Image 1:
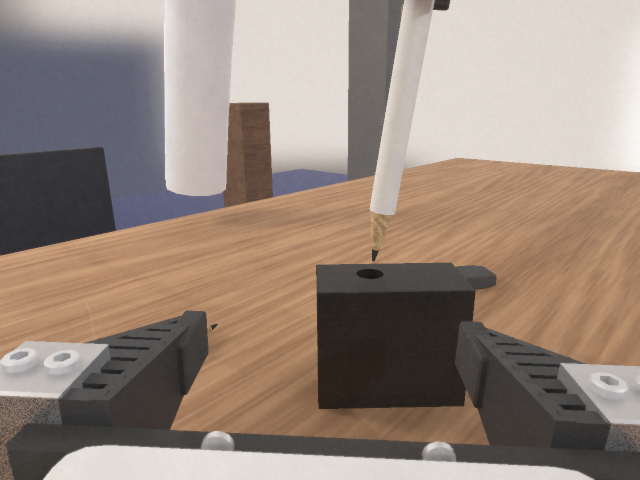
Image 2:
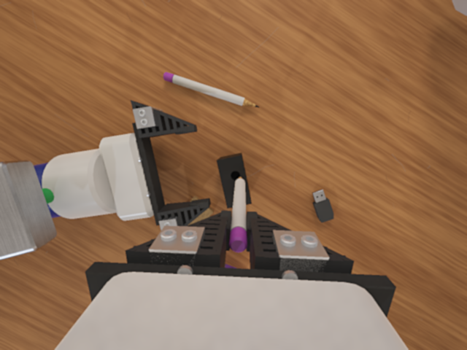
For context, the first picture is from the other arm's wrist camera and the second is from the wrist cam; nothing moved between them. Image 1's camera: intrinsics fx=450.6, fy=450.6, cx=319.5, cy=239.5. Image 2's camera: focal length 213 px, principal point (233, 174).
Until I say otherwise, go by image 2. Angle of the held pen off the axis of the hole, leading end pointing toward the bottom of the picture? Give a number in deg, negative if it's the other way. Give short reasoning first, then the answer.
Leading end at (240, 176)
50 mm back along its center line: (239, 197)
If it were straight, that would be at (239, 188)
The difference has a component of 9.4 px toward the bottom of the picture
At about 1.35 px/mm, that's 9.4 / 1.35 = 7.0 mm
Its back end leans asin(7.0 / 50) = 8° that way, so its leading end points toward the top of the picture
Final answer: -8
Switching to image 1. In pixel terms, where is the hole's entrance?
(370, 273)
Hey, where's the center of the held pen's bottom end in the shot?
(373, 261)
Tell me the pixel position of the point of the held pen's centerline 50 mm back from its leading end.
(399, 112)
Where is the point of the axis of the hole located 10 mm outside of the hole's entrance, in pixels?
(370, 245)
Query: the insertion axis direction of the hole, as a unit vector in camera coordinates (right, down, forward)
[0.01, 0.95, 0.30]
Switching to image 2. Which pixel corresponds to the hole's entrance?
(235, 175)
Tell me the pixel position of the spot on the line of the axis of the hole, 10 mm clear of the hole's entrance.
(235, 177)
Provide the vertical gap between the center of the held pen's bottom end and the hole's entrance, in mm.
2.8 mm
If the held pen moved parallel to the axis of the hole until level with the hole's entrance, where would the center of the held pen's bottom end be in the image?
(240, 176)
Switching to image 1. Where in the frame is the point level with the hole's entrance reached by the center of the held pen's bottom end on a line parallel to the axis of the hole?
(373, 268)
